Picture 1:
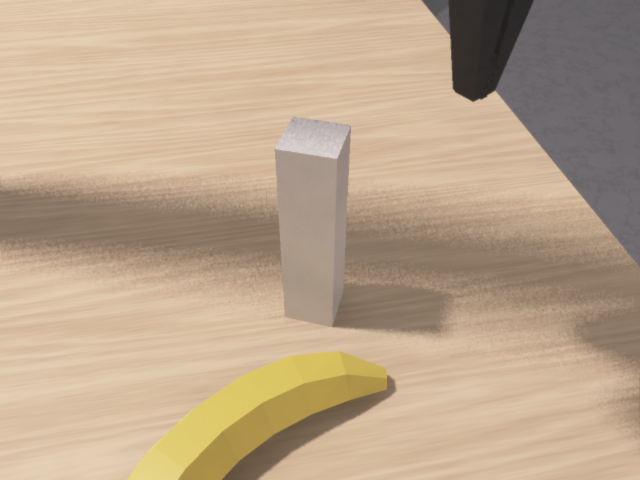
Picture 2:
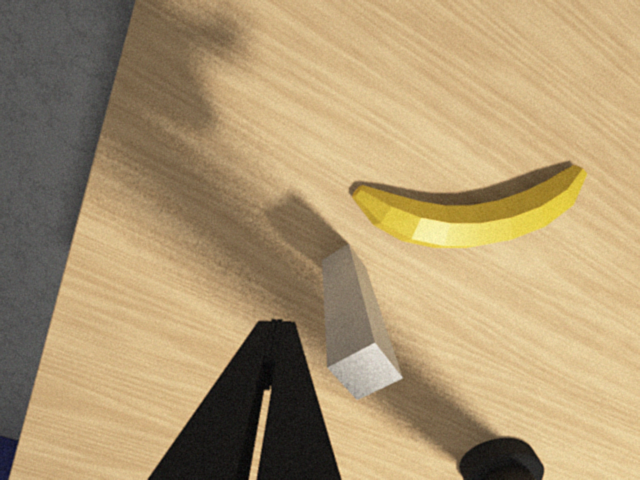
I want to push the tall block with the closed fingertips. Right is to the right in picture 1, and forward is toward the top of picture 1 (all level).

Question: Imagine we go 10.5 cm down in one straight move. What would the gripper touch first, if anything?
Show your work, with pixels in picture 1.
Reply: Path of the gripper's tip: (473, 93) to (434, 277)
Height above the table: 14.4 cm to 3.9 cm
Nothing is in the way.
Answer: Nothing
